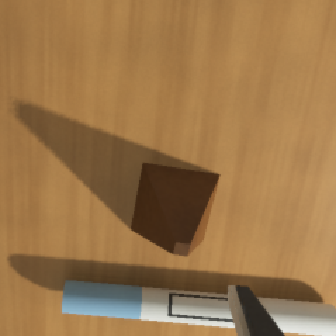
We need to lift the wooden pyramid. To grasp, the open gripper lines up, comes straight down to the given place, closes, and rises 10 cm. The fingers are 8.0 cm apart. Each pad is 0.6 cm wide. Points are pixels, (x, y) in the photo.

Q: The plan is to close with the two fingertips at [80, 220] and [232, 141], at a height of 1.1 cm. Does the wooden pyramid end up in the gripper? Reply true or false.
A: false
